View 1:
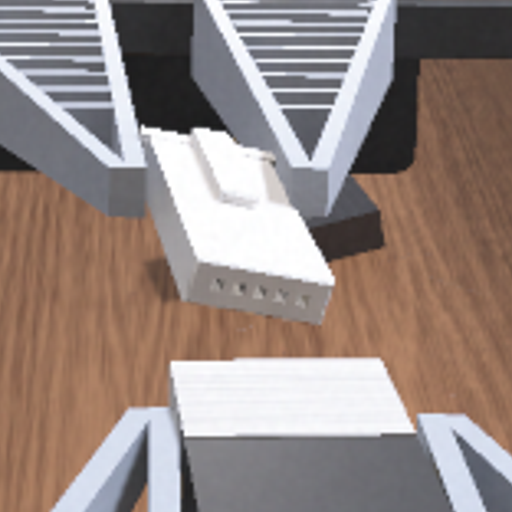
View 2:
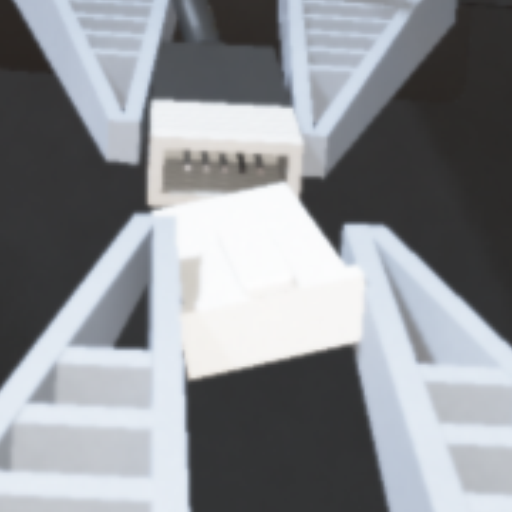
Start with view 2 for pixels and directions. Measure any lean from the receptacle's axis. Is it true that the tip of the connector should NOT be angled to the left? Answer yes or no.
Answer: yes
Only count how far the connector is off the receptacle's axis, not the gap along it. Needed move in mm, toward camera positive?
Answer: -2.3 mm
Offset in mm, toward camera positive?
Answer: 2.3 mm
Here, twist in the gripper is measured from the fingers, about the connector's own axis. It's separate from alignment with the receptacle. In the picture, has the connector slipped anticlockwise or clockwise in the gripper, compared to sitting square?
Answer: anticlockwise
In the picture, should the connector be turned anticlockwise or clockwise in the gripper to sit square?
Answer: clockwise
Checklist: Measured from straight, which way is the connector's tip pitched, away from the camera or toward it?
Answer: The tip is pitched 5° away from the camera.
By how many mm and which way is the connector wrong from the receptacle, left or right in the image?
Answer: 0.9 mm left
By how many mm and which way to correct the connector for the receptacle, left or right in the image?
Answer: 0.9 mm right
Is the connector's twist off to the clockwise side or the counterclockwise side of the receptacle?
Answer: counterclockwise
